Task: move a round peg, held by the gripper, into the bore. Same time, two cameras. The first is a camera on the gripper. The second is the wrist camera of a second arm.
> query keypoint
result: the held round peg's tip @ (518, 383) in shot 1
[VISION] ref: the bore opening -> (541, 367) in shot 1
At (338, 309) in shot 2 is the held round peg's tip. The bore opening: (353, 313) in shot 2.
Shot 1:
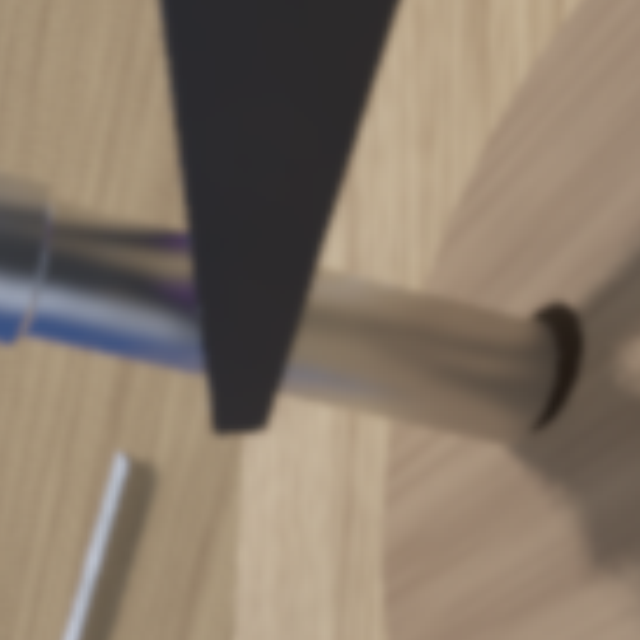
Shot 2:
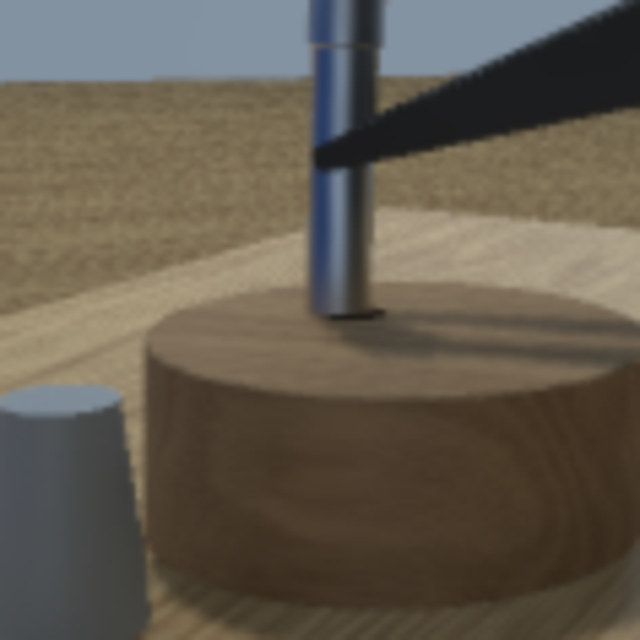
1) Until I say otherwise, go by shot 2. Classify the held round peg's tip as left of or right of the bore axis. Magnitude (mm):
Left, 3 mm

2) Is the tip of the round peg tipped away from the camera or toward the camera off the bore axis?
Toward

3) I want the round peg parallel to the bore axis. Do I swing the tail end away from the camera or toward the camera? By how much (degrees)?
Toward, 4 degrees

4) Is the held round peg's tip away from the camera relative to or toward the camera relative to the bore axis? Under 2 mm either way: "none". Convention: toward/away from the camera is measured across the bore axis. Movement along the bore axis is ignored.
none

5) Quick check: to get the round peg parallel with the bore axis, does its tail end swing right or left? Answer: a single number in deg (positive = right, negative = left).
-1
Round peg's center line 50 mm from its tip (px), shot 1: (32, 266)
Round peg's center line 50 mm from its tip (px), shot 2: (346, 47)
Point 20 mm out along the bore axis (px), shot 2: (355, 209)
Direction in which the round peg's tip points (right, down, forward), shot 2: [-0.04, 1.00, 0.05]
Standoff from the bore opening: 1 mm
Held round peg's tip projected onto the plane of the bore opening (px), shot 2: (338, 312)
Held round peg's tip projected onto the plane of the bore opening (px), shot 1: (523, 384)
